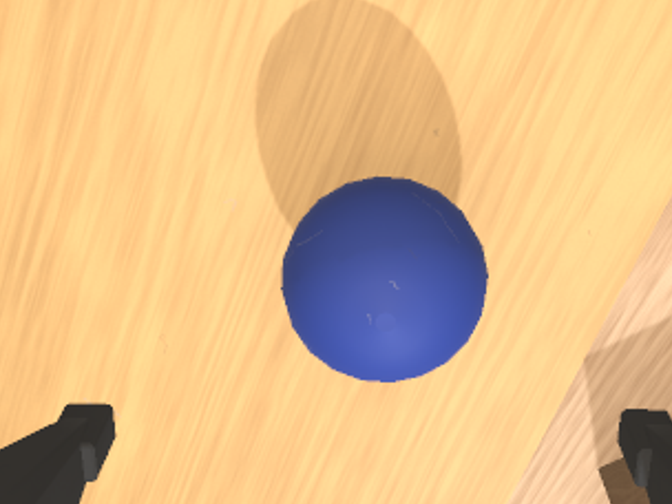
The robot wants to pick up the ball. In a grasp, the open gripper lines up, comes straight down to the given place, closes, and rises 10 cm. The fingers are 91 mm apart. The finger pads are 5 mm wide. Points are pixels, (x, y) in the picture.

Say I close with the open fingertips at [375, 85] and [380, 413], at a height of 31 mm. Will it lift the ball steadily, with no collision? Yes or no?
Yes
